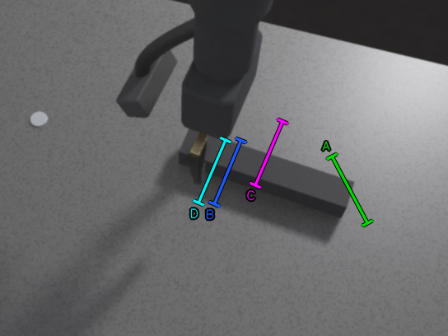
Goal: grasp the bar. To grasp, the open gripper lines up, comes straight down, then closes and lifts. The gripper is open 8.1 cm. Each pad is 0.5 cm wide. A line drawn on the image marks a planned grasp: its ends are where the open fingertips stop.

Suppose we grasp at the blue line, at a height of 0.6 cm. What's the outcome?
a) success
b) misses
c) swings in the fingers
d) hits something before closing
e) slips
a
